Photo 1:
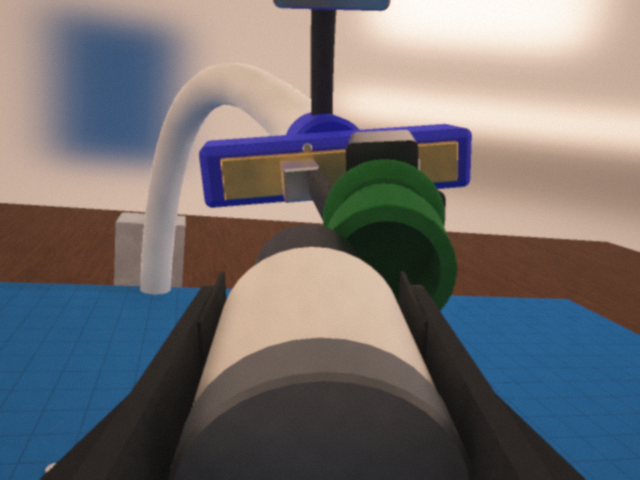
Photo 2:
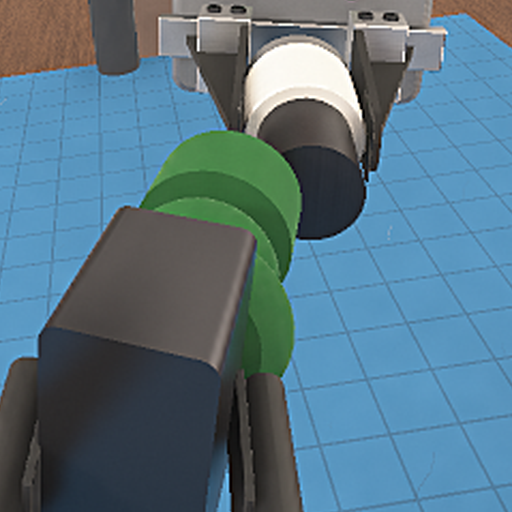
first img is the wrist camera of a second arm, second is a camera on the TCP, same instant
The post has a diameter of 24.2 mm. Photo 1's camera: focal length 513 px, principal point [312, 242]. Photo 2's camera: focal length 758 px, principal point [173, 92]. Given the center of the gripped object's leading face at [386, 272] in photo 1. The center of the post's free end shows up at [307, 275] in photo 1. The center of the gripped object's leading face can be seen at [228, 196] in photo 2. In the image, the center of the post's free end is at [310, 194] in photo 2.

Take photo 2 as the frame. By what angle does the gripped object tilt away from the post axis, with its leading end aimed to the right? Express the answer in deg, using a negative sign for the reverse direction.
8

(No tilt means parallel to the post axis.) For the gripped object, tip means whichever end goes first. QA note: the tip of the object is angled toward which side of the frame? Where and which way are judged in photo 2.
Right

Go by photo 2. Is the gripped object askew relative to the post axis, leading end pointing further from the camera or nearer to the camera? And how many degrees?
1° further

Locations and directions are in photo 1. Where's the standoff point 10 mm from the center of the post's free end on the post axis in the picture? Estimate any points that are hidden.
[307, 260]

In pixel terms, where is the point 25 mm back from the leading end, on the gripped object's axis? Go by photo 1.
[384, 239]

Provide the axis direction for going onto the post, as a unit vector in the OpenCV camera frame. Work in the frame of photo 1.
[0.03, 0.30, -0.95]

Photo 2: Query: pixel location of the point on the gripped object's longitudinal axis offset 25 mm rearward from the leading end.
[205, 258]

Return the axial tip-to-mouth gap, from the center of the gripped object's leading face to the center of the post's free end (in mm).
2.4

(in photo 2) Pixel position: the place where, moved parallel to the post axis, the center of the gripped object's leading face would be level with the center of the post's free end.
[228, 190]

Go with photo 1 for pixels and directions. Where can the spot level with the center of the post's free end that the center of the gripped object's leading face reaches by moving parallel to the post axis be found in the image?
[388, 276]

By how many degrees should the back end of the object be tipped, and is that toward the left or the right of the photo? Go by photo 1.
8°, toward the left.
